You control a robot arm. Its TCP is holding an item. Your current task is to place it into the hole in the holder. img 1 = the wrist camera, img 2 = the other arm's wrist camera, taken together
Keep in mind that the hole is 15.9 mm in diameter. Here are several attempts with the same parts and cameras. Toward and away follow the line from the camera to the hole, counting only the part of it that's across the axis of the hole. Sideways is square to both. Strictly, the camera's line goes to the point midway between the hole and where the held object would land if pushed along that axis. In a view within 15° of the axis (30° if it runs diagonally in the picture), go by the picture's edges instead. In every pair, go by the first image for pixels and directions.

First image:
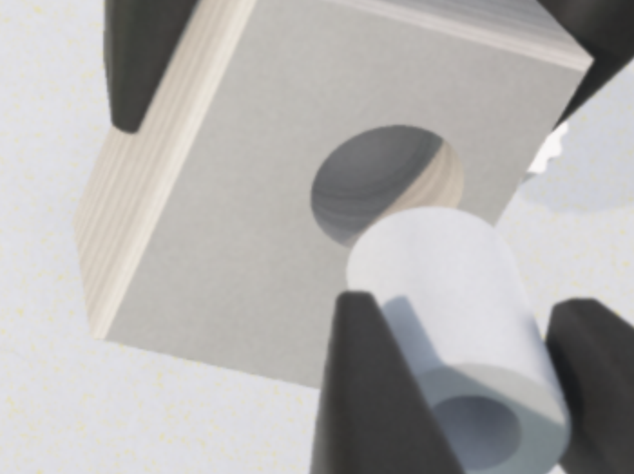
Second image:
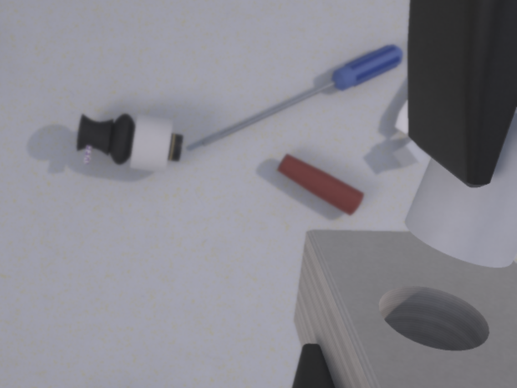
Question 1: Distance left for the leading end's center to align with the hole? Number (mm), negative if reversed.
-0.2
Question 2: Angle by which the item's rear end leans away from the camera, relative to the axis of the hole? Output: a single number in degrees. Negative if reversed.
-7
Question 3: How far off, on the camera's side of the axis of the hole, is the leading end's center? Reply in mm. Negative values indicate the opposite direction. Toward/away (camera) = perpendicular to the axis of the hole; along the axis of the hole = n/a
0.4
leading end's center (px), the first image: (429,273)
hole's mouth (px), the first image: (387,190)
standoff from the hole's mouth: 13.7 mm

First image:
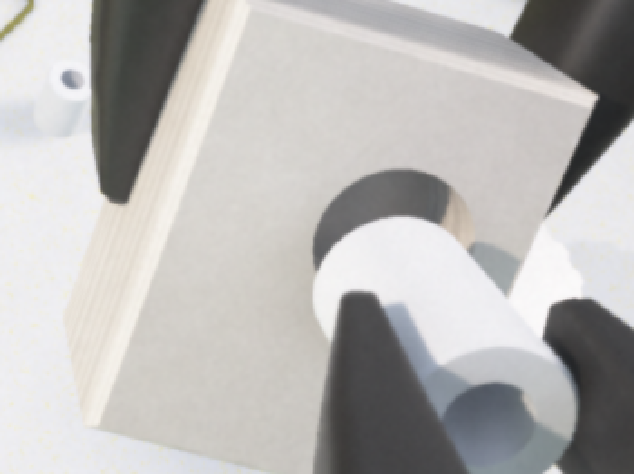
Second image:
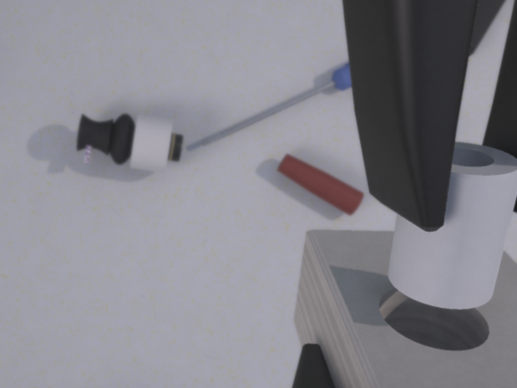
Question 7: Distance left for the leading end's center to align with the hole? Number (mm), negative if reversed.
-2.7
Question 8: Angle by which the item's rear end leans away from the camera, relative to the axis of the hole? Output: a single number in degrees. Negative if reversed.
3
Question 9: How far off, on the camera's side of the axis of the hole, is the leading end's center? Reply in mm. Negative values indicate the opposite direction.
-0.7
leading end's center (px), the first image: (391,288)
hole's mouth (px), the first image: (393,245)
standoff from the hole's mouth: 4.7 mm

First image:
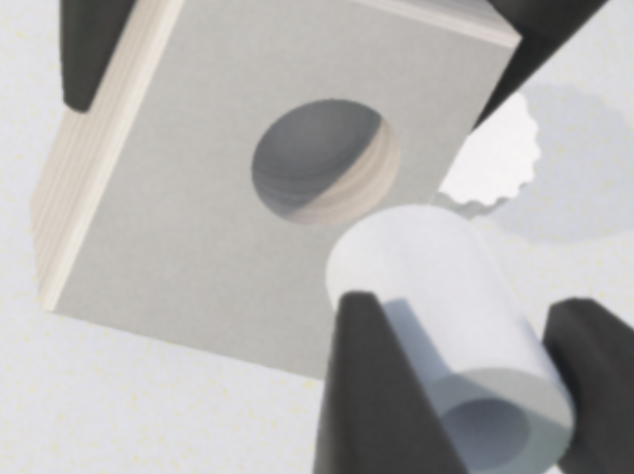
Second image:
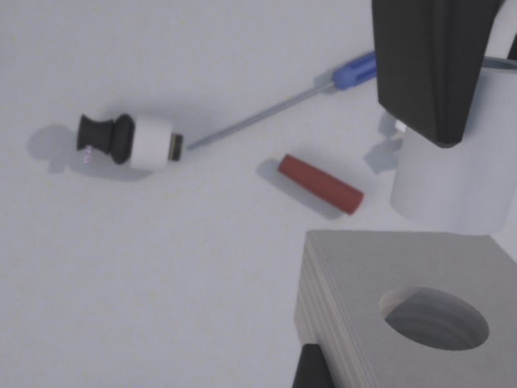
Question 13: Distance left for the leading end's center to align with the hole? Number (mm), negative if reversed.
2.1
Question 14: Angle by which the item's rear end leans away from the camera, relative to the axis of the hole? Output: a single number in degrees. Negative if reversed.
1
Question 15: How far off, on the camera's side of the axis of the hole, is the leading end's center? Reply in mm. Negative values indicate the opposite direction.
-1.5
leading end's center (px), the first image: (406,270)
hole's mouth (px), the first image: (325,164)
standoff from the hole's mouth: 18.4 mm
